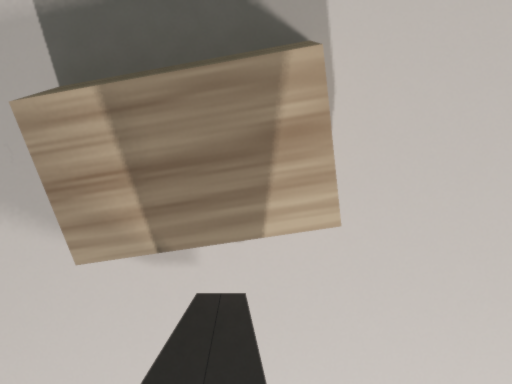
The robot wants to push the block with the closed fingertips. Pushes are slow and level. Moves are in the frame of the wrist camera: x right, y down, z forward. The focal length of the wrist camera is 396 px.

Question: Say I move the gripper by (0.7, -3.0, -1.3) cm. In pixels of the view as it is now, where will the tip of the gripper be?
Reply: (250, 182)

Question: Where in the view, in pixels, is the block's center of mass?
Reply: (192, 152)

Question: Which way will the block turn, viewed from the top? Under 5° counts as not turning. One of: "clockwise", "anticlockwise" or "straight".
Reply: anticlockwise
